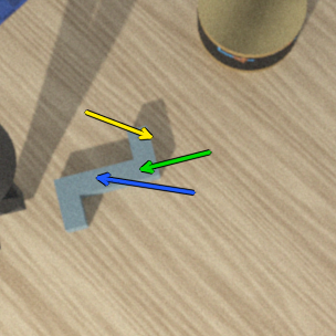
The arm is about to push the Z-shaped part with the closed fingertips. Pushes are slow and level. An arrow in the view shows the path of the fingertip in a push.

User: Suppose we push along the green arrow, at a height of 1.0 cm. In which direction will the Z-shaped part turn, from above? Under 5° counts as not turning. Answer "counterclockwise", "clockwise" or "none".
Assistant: none
